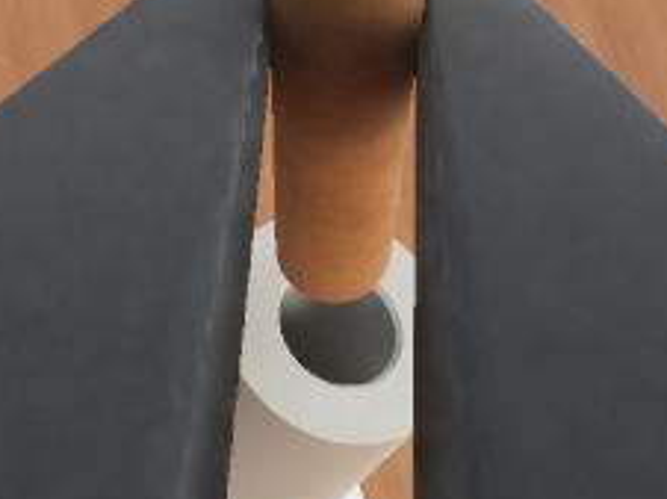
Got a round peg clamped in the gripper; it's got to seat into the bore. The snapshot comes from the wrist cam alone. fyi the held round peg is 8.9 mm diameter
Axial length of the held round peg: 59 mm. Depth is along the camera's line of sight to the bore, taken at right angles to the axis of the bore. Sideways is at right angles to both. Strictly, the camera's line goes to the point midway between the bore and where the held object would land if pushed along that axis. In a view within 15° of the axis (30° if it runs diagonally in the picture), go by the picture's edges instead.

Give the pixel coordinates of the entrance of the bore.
[339, 323]
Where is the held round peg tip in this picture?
[333, 246]
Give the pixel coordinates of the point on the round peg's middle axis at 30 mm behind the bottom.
[342, 74]
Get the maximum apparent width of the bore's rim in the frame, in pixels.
128 px
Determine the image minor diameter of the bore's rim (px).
104 px
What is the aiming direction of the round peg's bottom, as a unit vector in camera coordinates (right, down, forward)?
[0.00, 0.49, 0.87]
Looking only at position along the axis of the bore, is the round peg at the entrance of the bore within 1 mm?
No
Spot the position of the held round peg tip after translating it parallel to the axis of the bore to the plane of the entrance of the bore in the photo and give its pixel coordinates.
[290, 299]
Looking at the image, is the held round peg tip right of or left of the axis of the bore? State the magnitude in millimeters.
Left, 4.3 mm
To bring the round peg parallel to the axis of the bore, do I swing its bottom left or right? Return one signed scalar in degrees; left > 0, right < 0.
12
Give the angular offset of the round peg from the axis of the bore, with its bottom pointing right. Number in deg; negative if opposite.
12
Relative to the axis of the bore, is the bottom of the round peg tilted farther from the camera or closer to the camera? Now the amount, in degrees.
Farther, 19 degrees
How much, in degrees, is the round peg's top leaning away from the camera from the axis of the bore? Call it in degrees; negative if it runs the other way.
-19
